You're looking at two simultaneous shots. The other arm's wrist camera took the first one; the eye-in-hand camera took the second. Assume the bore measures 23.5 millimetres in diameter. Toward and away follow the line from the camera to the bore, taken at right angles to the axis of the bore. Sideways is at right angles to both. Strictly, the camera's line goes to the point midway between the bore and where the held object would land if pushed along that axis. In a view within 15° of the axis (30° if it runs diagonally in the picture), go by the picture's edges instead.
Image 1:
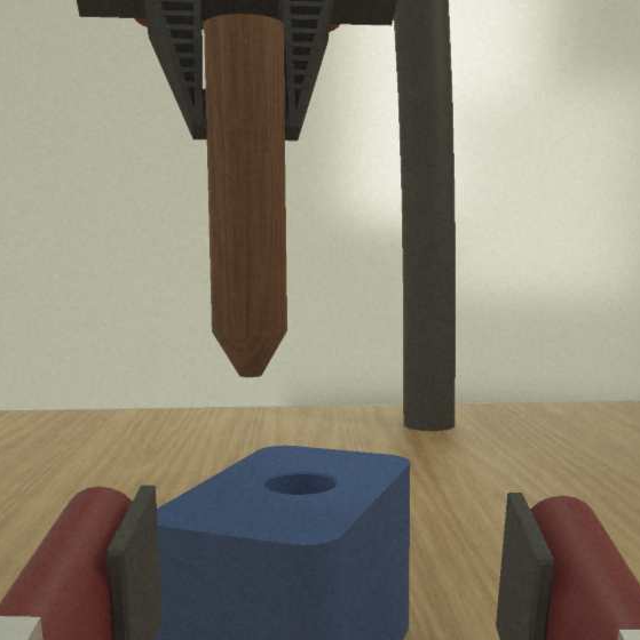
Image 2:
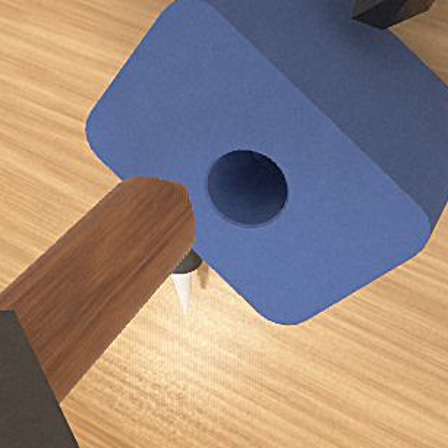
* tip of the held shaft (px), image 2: (176, 194)
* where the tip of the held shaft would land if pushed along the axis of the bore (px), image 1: (252, 491)
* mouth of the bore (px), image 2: (245, 189)
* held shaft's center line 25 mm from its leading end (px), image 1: (249, 295)
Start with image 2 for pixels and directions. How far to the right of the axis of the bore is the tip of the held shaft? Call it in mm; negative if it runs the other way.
-13
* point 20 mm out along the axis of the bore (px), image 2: (216, 223)
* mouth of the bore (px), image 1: (300, 482)
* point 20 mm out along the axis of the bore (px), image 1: (299, 422)
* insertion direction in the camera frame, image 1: [0.01, 0.99, 0.13]
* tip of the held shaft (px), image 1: (250, 375)
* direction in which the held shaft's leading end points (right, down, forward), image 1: [0.01, 0.99, 0.13]
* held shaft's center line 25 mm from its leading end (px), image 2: (126, 245)
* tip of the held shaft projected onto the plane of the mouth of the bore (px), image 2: (236, 132)
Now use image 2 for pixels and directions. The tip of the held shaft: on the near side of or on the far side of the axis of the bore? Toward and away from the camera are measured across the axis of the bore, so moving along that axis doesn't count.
near side
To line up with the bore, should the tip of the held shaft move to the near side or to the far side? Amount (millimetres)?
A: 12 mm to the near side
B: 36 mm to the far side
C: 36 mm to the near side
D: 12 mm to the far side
D
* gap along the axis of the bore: 37 mm
